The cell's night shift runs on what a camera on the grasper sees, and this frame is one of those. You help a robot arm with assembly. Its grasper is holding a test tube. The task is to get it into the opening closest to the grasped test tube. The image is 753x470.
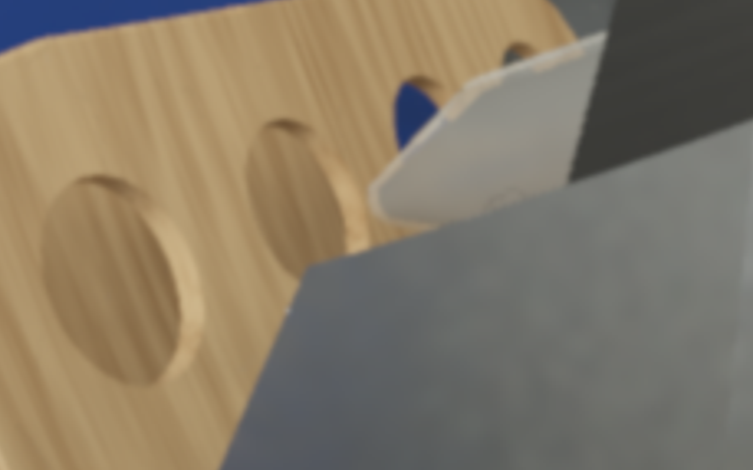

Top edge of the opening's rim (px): (276, 119)
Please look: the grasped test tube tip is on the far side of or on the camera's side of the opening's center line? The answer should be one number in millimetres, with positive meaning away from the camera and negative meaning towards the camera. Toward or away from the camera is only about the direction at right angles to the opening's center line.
-0.1
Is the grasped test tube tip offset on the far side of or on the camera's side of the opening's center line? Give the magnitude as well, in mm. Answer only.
Camera's side, 0.1 mm
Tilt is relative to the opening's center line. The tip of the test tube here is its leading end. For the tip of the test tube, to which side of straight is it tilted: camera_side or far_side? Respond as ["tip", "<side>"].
["tip", "far_side"]
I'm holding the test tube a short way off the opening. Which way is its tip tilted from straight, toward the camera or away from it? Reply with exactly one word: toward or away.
away
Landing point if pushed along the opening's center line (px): (315, 225)
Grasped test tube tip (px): (382, 203)
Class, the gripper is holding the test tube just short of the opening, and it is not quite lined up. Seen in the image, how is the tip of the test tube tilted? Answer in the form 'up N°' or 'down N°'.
up 2.0°
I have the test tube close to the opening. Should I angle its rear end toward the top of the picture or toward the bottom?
Top
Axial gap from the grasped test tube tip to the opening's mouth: 7.6 mm
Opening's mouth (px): (308, 205)
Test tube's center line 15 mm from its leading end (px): (526, 159)
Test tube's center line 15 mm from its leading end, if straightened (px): (527, 152)
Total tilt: 3.3°
